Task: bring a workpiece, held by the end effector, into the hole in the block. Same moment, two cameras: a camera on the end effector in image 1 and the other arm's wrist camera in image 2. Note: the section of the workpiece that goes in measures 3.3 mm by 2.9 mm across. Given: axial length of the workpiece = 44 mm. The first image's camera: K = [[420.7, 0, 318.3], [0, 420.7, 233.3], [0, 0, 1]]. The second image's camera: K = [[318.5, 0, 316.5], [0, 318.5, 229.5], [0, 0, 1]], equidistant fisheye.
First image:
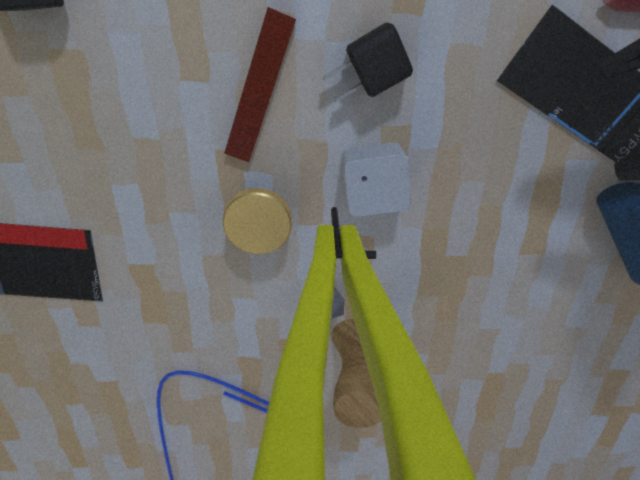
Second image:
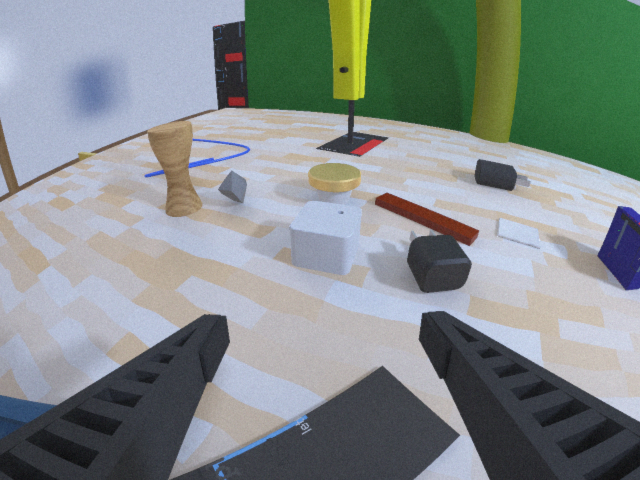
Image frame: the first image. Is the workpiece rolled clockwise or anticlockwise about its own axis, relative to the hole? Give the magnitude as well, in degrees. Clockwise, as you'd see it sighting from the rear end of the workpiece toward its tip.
Can't tell exactly from this view: probably between 30° clockwise and 11° anticlockwise. A closer look or another angle would help.
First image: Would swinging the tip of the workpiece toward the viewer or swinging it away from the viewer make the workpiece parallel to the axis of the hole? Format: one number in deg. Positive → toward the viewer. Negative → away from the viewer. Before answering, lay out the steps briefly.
If it were straight, the workpiece would be seen about 24° from end-on
It's seen about 25° from end-on
Its rear end leans 25 - 24 = 1° away from the viewer, so its tip points toward the viewer
=> -1
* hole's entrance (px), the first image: (364, 179)
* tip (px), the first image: (334, 209)
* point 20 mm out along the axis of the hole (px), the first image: (368, 192)
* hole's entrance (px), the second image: (340, 212)
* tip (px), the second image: (350, 142)
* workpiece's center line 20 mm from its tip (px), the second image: (351, 109)
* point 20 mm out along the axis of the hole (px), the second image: (341, 180)
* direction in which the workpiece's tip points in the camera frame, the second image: [0.00, 0.86, 0.52]
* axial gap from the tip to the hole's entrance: 36.4 mm
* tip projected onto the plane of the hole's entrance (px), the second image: (347, 199)
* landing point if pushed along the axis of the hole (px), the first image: (331, 182)
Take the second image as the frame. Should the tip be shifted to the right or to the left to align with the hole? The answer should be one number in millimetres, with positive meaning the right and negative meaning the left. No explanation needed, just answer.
-4.1
